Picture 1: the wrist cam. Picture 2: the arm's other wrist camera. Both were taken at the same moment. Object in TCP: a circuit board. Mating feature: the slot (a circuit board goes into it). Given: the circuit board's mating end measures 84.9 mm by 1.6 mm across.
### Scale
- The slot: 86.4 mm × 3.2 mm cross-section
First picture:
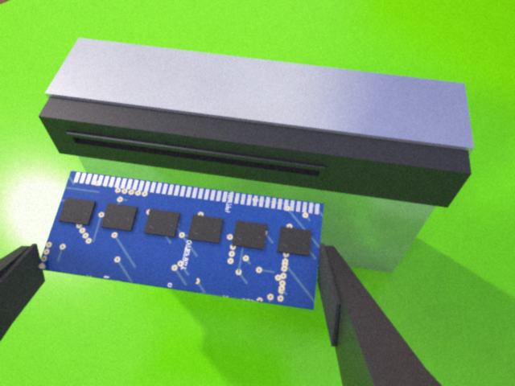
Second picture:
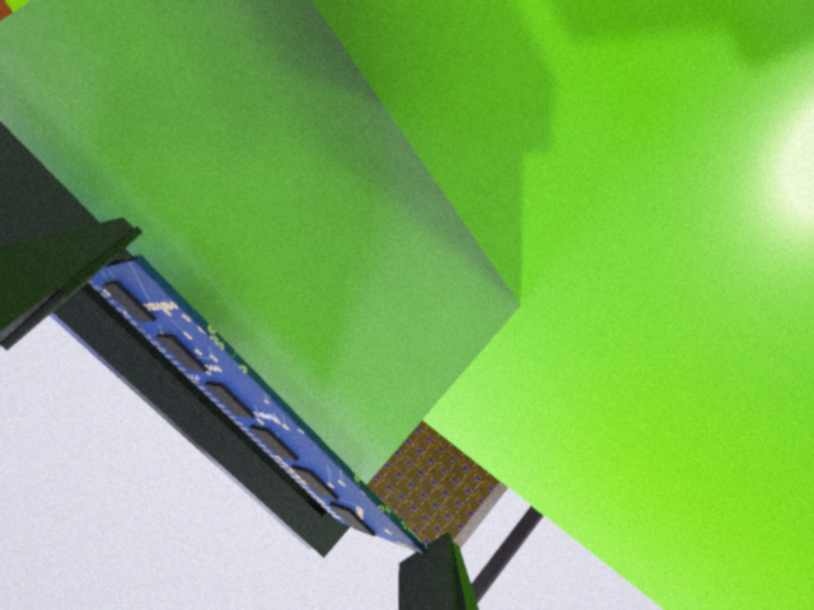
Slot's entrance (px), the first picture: (193, 156)
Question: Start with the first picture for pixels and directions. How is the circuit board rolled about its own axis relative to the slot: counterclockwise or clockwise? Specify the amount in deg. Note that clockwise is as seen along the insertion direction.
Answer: 0.0°
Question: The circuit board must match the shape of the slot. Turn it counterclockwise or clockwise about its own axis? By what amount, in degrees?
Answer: 0.0°
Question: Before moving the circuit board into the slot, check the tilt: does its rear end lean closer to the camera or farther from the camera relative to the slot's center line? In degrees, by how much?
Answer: Farther, 10.4°
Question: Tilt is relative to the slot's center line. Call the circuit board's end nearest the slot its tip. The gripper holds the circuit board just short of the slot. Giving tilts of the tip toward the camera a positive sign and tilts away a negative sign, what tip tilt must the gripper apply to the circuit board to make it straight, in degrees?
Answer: -10.4°
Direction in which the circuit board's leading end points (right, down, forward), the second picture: [-0.63, 0.03, 0.78]
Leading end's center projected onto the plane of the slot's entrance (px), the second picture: (210, 397)
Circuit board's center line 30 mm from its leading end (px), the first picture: (175, 276)
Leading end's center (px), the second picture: (225, 409)
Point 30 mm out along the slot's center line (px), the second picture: (260, 444)
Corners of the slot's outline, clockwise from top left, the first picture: (73, 137), (318, 170), (317, 176), (76, 143)
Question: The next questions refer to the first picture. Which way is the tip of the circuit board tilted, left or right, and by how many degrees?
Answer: Left, 3.6 degrees
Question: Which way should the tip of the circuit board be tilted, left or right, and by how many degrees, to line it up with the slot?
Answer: Right, 3.6 degrees
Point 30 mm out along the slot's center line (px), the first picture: (170, 232)
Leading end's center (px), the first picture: (195, 187)
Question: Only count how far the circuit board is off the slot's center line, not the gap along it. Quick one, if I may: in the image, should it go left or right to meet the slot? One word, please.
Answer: left
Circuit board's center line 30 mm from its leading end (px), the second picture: (292, 423)
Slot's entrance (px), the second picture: (217, 408)
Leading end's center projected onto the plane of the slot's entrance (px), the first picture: (203, 159)
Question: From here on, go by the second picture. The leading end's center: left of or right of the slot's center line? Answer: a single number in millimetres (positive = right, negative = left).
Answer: -1
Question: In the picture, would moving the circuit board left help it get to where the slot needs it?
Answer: No
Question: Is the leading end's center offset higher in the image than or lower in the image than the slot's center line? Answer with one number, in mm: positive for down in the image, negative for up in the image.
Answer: -3
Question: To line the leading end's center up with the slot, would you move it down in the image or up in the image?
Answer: Down
